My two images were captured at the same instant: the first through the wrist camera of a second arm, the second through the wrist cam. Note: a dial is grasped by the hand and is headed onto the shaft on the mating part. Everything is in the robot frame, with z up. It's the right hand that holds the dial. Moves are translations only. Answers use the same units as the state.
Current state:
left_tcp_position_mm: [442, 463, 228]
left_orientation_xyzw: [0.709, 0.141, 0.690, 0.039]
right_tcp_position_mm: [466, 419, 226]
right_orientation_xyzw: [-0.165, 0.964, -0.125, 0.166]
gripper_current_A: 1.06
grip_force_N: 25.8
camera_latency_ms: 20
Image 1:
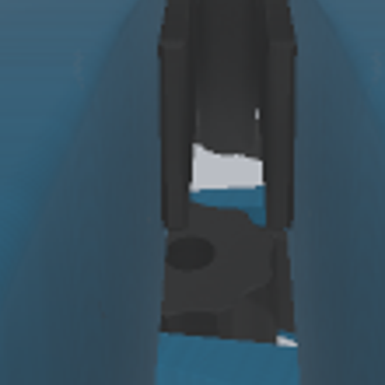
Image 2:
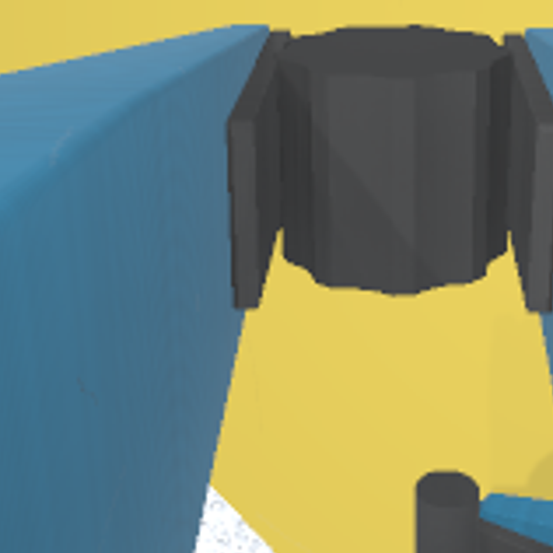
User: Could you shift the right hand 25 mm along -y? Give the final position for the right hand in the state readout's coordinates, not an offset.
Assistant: [466, 394, 226]
